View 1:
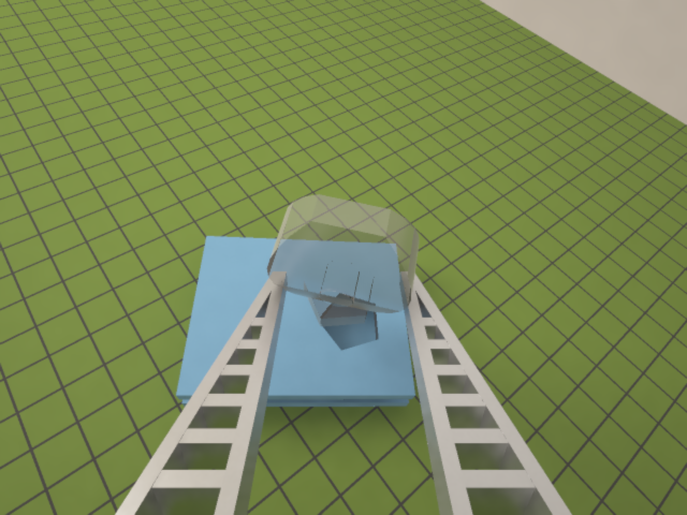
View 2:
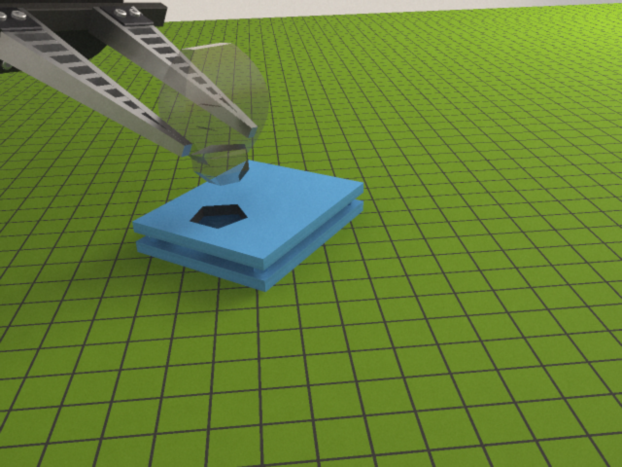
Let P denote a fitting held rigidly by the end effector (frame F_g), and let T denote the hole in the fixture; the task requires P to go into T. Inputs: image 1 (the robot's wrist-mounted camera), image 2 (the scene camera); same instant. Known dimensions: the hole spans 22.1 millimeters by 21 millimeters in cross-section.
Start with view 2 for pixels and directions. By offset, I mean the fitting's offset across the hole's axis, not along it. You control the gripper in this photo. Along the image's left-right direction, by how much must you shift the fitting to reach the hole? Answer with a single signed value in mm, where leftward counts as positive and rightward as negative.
+4 mm

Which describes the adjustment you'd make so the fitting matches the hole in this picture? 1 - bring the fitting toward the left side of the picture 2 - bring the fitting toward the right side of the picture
1

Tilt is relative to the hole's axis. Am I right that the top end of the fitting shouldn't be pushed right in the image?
No

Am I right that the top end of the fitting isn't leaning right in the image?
Yes

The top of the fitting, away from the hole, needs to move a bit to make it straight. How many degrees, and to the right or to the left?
2° to the right

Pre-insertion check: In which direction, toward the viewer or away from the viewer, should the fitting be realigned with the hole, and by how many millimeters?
Toward the viewer, 4 mm

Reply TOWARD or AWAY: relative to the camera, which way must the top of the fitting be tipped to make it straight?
TOWARD

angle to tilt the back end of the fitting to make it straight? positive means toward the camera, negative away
+5°
